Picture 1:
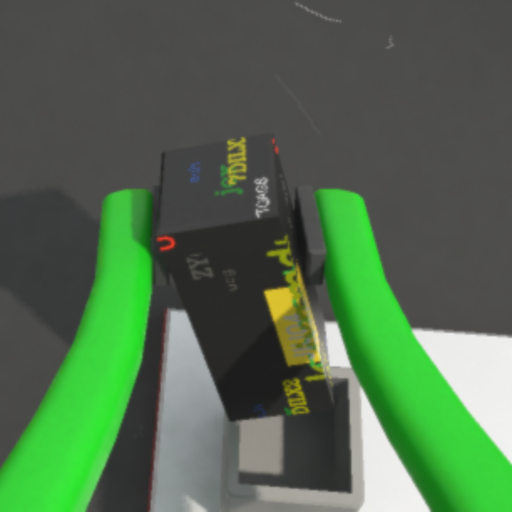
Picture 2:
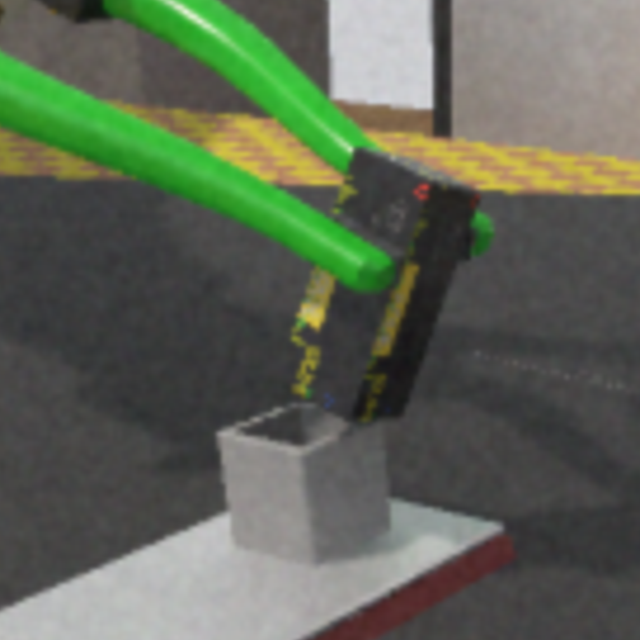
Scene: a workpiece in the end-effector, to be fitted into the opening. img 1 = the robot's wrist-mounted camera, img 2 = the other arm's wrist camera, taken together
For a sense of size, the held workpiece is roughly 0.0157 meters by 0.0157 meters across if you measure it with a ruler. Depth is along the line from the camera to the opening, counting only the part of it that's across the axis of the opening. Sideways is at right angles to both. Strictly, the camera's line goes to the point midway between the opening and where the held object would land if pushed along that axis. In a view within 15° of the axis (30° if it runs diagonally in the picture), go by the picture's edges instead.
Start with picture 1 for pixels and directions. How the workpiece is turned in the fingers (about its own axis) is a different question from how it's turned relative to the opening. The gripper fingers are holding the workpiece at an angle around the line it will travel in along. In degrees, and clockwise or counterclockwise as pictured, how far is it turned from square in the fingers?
2 degrees, clockwise
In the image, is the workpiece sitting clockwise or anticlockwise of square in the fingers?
clockwise
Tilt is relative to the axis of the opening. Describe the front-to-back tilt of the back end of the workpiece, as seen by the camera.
Leaning away from the camera
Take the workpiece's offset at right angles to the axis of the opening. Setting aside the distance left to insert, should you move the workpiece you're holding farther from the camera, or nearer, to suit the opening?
Nearer
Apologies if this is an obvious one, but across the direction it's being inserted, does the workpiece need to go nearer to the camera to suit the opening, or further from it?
nearer
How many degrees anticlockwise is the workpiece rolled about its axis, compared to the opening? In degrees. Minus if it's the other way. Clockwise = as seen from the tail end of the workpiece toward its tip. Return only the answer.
5
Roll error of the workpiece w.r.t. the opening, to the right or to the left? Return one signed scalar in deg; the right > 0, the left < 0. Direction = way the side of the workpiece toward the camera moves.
5
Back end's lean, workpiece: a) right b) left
b
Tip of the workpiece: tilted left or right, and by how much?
Right by 21°
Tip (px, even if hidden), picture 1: [279, 372]
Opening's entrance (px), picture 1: [295, 429]
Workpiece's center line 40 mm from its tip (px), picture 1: [218, 187]
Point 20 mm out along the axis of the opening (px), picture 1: [310, 387]
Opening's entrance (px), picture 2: [300, 425]
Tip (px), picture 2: [339, 402]
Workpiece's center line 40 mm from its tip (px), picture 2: [417, 177]
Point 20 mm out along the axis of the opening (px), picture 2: [287, 310]
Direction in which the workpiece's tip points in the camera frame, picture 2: [-0.37, 0.89, 0.29]
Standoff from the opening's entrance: 4 mm
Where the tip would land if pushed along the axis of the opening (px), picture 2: [342, 426]
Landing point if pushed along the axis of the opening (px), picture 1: [276, 381]
